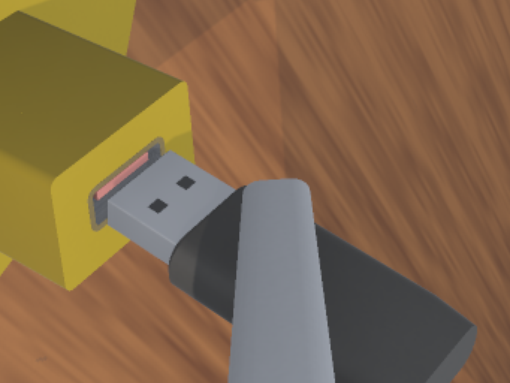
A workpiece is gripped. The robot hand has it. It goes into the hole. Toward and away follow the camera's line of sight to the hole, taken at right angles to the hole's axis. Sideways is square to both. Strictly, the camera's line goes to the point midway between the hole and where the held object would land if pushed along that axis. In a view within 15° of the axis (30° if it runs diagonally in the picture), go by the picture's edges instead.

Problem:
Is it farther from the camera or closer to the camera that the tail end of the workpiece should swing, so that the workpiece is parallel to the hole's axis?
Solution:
closer
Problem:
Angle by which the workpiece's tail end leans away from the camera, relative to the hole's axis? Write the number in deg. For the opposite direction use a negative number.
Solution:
5.5
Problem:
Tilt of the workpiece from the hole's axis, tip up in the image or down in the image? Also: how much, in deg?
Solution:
up, 5.1°
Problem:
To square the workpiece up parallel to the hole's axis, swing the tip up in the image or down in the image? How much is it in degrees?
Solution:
down, 5.1°
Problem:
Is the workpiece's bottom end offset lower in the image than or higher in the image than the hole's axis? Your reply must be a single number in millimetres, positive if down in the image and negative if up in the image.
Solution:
-0.2
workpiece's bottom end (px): [138, 186]
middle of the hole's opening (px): [128, 183]
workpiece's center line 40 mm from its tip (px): [396, 349]
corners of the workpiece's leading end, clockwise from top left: [106, 199], [169, 148], [169, 173], [106, 225]
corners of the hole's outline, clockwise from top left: [91, 194], [159, 141], [162, 172], [96, 226]
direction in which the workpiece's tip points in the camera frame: [-0.80, -0.35, 0.49]
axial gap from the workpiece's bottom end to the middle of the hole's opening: 1.5 mm
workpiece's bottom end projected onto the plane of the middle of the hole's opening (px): [130, 181]
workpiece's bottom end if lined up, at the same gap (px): [137, 187]
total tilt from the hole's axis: 7.5°
